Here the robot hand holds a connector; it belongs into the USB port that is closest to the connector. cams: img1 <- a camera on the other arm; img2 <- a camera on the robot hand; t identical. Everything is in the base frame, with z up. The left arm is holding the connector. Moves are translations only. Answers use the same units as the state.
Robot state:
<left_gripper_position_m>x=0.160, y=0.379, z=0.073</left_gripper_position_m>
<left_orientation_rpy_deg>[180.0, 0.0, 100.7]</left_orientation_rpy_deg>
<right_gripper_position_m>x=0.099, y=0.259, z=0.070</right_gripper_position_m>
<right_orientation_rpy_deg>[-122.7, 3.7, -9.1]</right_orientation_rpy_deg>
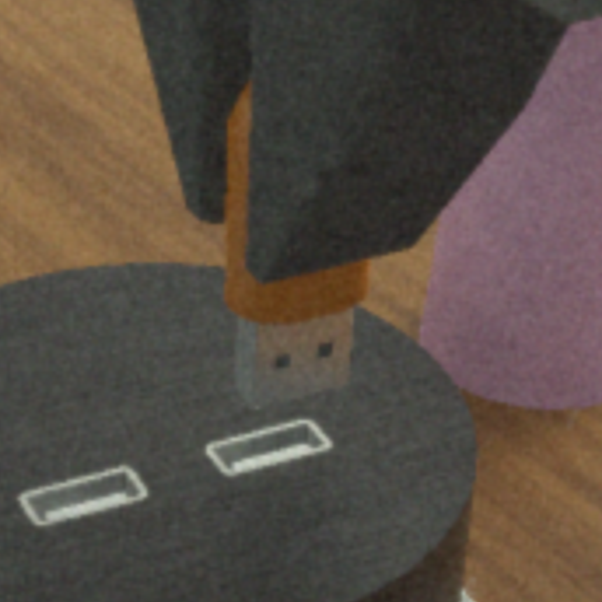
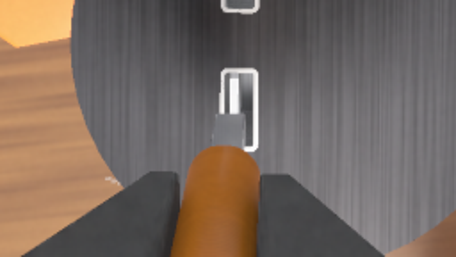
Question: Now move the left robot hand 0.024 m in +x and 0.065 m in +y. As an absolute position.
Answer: x=0.184, y=0.444, z=0.073
